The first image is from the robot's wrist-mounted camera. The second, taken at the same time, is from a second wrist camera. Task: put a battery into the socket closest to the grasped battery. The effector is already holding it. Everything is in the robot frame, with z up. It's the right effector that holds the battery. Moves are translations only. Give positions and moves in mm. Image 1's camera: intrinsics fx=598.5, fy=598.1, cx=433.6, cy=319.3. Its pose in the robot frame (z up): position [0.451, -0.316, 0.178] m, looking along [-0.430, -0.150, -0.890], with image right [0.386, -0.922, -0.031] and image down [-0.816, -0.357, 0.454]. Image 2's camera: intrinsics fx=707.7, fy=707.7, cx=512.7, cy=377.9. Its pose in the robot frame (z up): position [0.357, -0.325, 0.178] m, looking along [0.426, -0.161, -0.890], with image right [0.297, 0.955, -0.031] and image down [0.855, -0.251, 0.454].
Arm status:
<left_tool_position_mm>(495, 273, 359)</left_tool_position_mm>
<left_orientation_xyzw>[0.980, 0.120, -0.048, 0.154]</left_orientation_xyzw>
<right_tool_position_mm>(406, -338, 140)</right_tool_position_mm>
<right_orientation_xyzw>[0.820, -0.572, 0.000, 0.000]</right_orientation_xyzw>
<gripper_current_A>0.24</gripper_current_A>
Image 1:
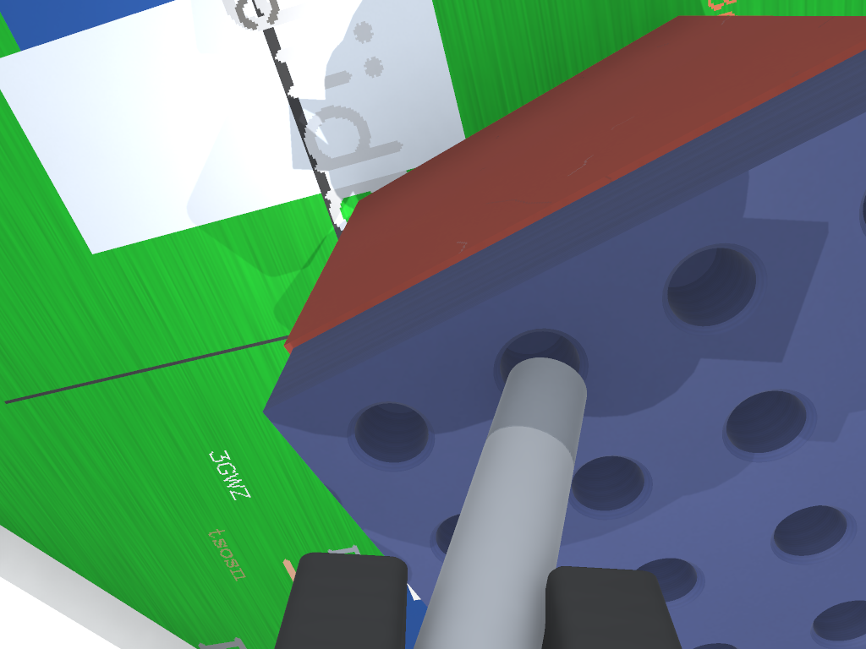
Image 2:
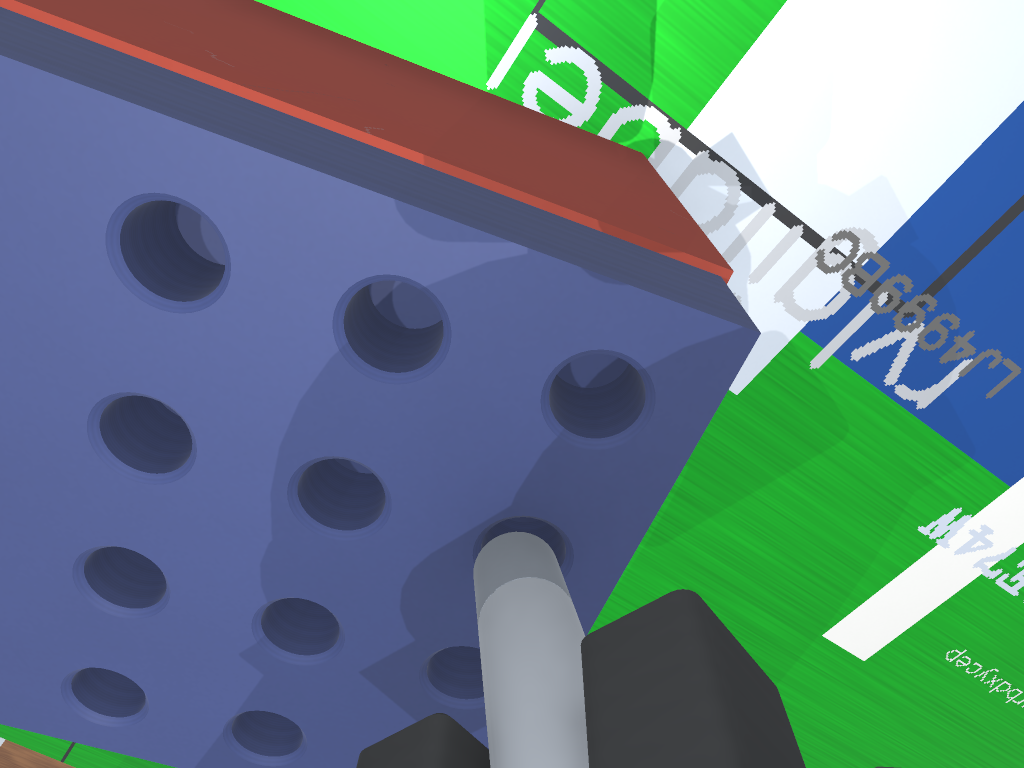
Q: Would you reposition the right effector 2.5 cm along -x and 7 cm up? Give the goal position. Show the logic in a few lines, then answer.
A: Now at (406, -338, 140)
Move by (-25, 0, 70)
x: 406 - 25 = 381
y: -338 + 0 = -338
z: 140 + 70 = 210
Answer: (381, -338, 210)
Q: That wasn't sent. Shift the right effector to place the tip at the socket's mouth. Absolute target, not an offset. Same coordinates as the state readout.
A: (407, -337, 137)
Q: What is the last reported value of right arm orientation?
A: [0.820, -0.572, 0.000, 0.000]
